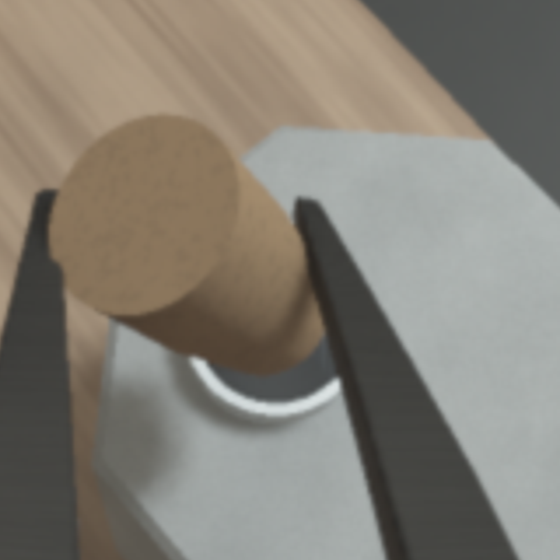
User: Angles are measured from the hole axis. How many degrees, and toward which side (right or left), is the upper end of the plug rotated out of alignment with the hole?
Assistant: 25° to the left
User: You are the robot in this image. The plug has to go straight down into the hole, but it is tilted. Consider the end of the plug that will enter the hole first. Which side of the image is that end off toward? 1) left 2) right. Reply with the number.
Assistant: 2
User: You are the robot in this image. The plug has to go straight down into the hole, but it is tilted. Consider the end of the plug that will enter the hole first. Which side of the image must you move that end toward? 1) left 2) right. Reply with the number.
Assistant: 1
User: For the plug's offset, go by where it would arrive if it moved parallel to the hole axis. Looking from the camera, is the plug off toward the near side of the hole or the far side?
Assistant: Near side
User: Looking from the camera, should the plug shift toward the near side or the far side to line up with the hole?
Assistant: Far side
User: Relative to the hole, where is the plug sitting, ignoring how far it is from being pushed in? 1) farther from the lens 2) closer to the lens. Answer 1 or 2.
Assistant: 2
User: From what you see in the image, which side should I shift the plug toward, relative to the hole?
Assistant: The right
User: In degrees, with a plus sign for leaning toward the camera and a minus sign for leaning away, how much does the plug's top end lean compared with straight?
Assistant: +5°
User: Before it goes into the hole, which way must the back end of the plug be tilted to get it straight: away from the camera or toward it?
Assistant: The back end must be tilted 5° away from the camera.
